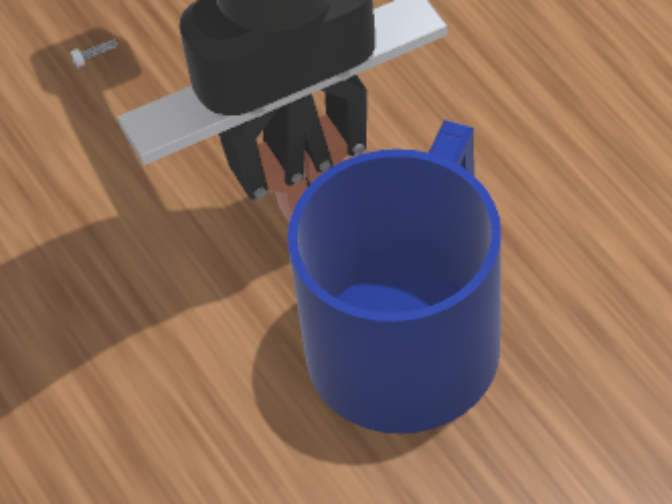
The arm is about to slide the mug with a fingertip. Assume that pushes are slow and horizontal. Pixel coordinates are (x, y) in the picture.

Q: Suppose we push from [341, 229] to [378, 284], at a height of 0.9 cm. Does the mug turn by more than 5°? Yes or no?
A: No
